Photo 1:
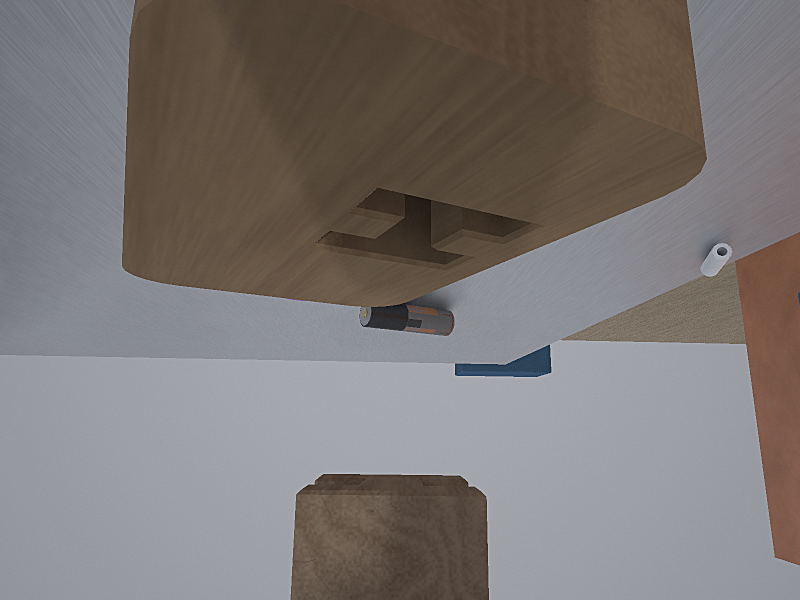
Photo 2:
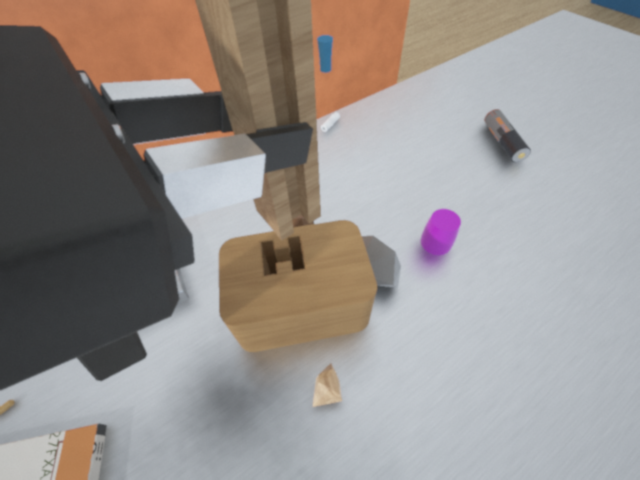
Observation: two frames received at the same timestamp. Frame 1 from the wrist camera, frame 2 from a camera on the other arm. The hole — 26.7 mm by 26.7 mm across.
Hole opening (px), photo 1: [418, 237]
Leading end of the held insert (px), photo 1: [391, 481]
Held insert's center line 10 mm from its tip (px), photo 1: [390, 547]
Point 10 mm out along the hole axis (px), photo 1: [418, 296]
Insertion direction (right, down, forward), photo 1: [0.01, -0.97, 0.23]
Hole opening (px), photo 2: [282, 254]
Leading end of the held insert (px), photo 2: [288, 214]
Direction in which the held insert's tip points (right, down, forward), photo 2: [0.03, 0.58, 0.82]
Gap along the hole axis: 3.92 cm
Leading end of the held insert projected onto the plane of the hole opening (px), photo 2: [295, 252]
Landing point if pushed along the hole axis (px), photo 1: [395, 251]
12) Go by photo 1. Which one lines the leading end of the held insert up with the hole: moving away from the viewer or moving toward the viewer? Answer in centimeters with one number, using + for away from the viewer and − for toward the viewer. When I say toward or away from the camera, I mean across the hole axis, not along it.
-0.75
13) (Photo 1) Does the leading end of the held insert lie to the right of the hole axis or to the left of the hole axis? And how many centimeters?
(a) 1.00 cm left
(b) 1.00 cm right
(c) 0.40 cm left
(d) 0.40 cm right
c
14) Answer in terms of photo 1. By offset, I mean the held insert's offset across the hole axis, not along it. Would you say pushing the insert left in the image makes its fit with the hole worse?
Yes
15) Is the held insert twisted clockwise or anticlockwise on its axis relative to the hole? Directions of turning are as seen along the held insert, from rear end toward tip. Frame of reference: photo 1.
Anticlockwise
